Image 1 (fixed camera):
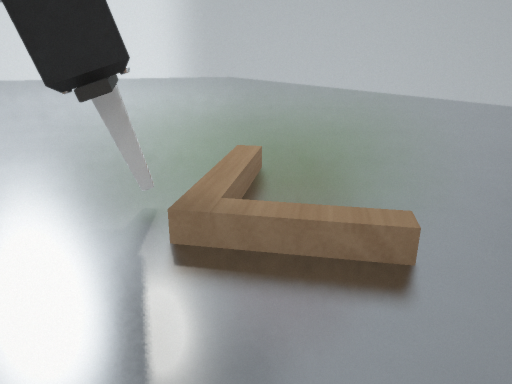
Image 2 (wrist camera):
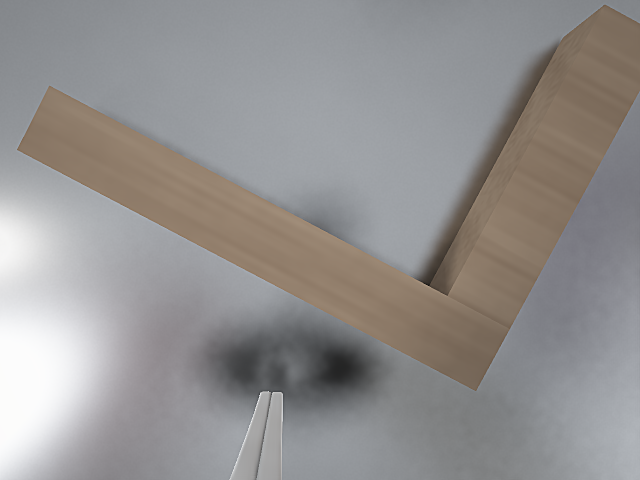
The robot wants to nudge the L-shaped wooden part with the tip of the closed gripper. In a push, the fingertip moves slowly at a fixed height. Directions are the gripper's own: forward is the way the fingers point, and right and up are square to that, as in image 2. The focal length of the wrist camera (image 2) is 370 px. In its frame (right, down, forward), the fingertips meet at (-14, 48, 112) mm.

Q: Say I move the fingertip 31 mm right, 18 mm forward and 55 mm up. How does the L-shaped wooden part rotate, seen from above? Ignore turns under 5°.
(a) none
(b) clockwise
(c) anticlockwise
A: a
